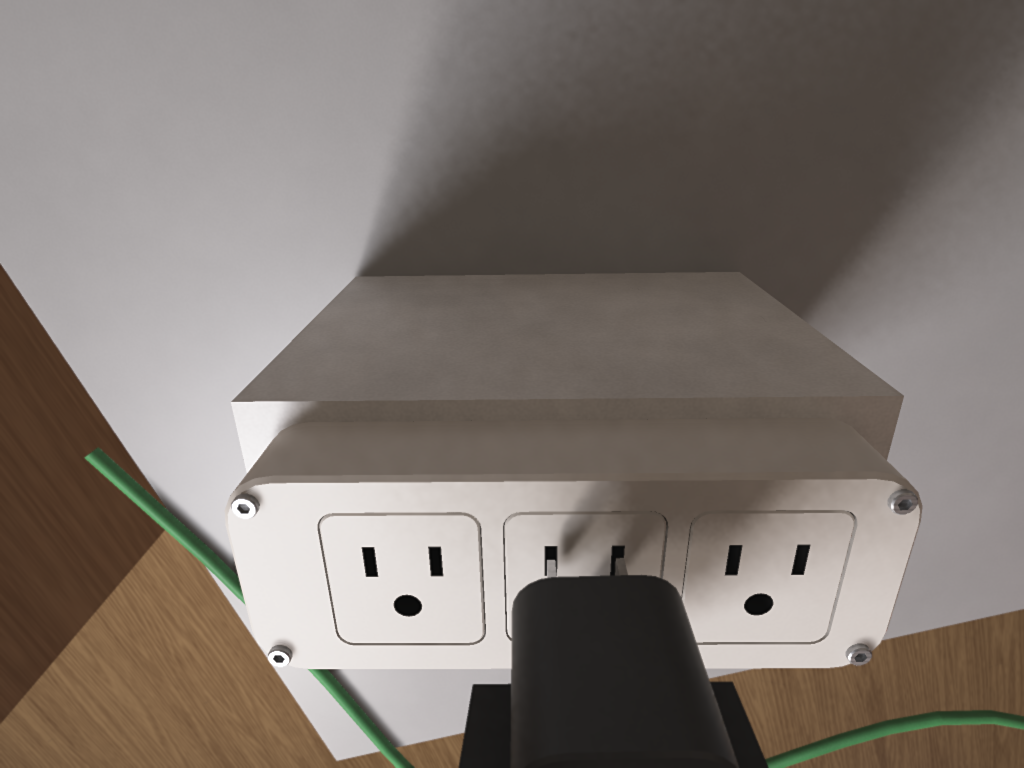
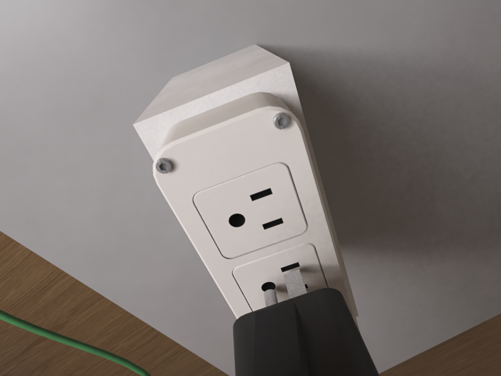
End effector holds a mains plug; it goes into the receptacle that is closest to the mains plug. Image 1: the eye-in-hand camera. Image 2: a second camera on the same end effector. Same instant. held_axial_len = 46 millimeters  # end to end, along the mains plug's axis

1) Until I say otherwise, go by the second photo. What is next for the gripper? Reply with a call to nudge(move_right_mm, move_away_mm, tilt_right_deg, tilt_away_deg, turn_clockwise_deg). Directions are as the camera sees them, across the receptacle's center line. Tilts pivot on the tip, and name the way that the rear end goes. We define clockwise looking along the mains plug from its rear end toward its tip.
nudge(0.0, 0.0, 0, -1, 1)
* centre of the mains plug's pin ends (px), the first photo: (584, 592)
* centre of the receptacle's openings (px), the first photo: (583, 582)
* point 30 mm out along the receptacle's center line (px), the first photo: (601, 721)
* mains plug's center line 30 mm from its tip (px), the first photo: (605, 738)
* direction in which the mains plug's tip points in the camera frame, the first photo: [0.00, -0.41, 0.91]
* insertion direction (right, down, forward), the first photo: [0.01, -0.41, 0.91]
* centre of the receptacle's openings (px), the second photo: (282, 282)
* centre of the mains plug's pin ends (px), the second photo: (283, 287)
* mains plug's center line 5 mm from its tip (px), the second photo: (286, 298)
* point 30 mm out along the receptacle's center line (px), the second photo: (300, 354)
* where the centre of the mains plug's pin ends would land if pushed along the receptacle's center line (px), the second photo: (282, 282)
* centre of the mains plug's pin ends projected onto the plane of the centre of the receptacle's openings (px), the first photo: (583, 581)
